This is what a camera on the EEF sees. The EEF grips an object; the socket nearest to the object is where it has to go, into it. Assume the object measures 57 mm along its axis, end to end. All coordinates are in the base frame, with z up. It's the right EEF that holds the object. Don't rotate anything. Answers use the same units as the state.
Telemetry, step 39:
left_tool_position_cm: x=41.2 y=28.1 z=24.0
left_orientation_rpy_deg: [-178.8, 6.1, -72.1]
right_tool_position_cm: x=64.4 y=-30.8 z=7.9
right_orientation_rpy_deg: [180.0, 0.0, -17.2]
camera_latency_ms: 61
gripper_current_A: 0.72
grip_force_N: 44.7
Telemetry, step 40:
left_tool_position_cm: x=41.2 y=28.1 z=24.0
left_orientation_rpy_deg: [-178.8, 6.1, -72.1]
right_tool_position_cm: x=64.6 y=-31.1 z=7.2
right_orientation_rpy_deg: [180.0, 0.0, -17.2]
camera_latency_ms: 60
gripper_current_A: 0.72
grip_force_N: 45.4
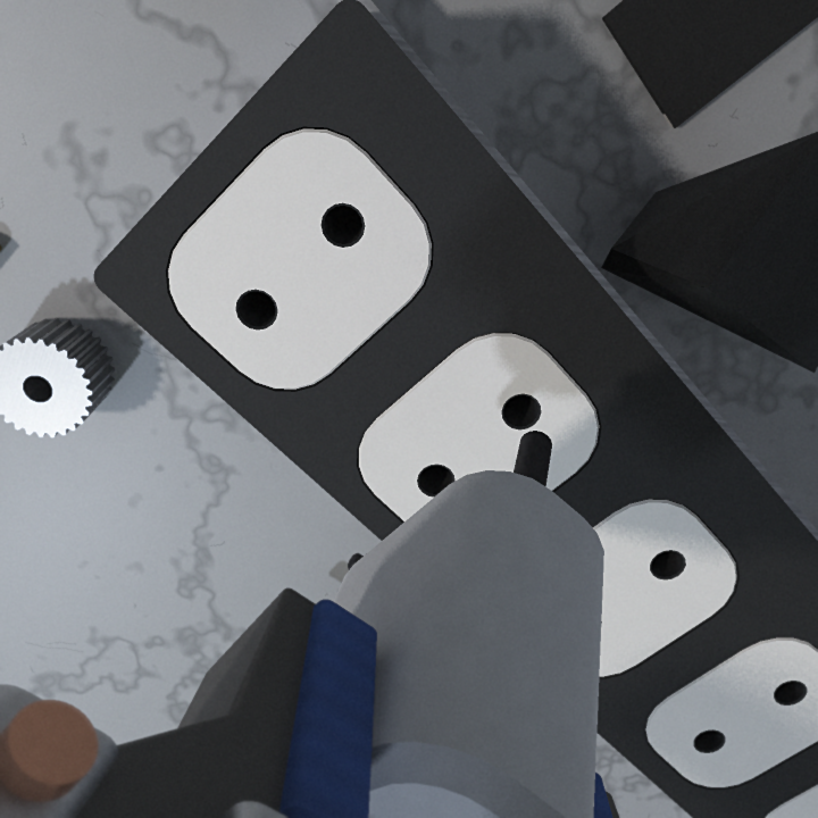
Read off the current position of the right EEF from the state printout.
x=64.6 y=-31.1 z=7.2
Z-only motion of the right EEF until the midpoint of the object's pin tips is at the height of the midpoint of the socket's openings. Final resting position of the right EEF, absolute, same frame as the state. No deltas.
x=64.6 y=-31.1 z=5.3
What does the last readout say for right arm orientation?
[180.0, 0.0, -17.2]
